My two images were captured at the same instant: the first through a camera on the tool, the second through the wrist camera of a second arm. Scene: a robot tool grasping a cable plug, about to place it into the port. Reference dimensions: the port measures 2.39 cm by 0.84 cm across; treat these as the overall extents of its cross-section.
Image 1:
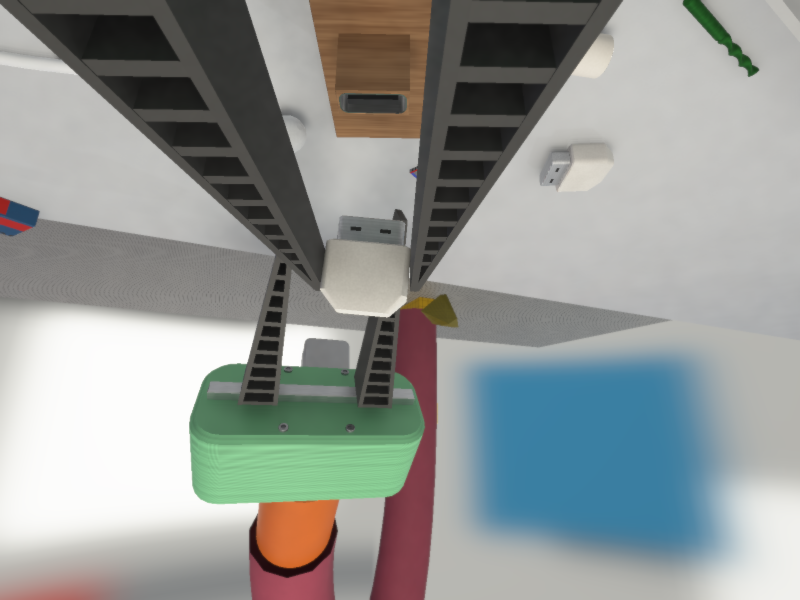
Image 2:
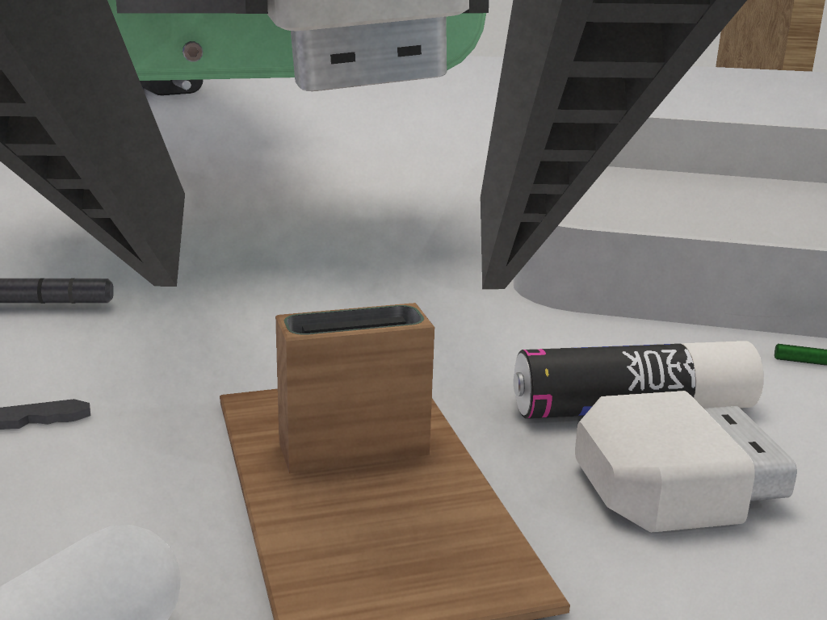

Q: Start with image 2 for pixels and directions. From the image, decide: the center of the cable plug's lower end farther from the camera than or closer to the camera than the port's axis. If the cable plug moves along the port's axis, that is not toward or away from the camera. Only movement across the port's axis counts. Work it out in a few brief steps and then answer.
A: Image 2: leading end at (371, 78), port at (354, 319)
Image 1: leading end at (372, 222), port at (373, 103)
Let g be the gap along the axis, d the offset away from image 2's camera, and s the offset to the right in image 2
s ≈ 2.4 mm
In image 2 it looks 37.4 mm out along the axis: 0.92 g + 0.4 d = 37.4
In image 1 it looks 37.6 mm out along the axis: 0.72 g - 0.68 d + 0.12 s = 37.6
Solving: g = 44.2 mm, d = -8.1 mm
Answer: closer
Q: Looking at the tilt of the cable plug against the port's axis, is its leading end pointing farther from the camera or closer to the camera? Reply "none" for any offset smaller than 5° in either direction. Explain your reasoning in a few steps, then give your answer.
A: If it were straight, the cable plug would be seen about 81° from end-on
It's seen about 74° from end-on
Its rear end leans 81 - 74 = 7° closer to the camera, so its leading end points farther from the camera
Answer: farther
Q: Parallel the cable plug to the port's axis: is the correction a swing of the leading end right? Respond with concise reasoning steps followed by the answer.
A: Leading end at (371, 78)
10 mm back along its center line: (368, 12)
If it were straight, that would be at (372, 10)
The difference has a component of 4.3 px left
At about 6.66 px/mm, that's 4.3 / 6.66 = 0.6 mm
Its rear end leans asin(0.6 / 10) = 3° that way, so its leading end points right
Answer: no
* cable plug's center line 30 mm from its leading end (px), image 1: (363, 304)
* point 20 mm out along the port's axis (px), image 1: (371, 149)
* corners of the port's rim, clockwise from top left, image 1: (339, 94), (405, 95), (405, 112), (342, 111)
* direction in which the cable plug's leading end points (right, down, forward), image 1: [0.09, -0.98, 0.20]
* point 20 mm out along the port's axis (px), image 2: (355, 212)
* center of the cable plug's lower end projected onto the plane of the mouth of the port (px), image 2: (368, 337)
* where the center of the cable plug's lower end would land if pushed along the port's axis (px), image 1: (375, 120)
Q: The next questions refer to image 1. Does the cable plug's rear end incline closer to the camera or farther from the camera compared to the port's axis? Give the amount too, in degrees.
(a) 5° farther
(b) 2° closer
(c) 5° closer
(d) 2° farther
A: a
